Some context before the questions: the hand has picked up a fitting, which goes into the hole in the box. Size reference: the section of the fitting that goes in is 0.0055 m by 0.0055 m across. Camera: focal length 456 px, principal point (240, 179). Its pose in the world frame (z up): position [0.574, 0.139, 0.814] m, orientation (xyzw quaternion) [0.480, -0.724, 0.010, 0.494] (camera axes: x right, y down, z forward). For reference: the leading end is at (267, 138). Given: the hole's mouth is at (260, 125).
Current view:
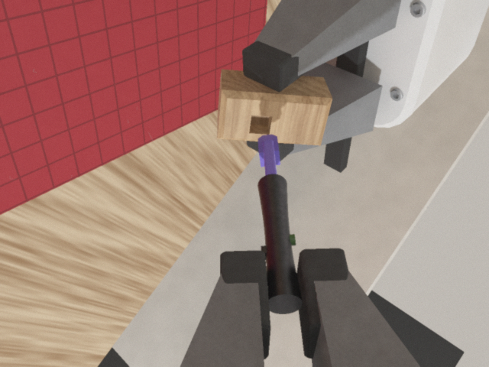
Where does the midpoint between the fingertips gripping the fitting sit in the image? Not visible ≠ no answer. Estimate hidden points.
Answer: (280, 268)
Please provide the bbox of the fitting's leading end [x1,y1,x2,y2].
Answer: [262, 134, 272, 142]
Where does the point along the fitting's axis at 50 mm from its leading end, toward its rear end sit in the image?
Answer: (283, 293)
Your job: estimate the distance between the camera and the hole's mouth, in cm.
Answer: 13.9 cm
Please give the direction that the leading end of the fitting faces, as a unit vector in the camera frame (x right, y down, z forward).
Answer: [-0.03, -0.73, 0.69]
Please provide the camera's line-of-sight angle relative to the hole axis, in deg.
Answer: 31 degrees
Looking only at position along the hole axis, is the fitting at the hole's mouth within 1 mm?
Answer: No
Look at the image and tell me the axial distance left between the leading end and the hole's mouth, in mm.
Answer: 7.3 mm
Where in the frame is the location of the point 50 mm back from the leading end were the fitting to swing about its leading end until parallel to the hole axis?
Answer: (289, 270)
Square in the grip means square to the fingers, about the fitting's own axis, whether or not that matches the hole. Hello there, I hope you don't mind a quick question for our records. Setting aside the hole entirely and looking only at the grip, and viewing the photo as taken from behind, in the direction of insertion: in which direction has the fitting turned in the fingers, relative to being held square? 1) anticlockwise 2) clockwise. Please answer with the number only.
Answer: 1
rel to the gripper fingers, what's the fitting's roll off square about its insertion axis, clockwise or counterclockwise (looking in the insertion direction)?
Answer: counterclockwise
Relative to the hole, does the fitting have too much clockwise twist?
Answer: No.
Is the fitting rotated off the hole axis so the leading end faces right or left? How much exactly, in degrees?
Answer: Right, 2 degrees
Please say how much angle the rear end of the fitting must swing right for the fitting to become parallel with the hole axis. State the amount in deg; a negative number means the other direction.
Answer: +2
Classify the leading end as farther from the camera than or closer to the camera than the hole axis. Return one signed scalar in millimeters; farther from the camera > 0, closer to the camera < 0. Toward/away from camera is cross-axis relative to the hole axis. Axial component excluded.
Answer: +0.4
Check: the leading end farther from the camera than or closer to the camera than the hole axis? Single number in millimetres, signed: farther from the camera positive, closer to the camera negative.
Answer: +0.4
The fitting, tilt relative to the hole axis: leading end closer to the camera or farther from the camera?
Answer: Closer
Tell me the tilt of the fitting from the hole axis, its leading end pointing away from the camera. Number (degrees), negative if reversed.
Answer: -9
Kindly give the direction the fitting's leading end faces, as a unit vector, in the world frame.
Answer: [0.03, -0.71, -0.70]
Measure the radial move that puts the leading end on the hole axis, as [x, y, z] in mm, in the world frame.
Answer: [0.2, 1.1, -1.1]
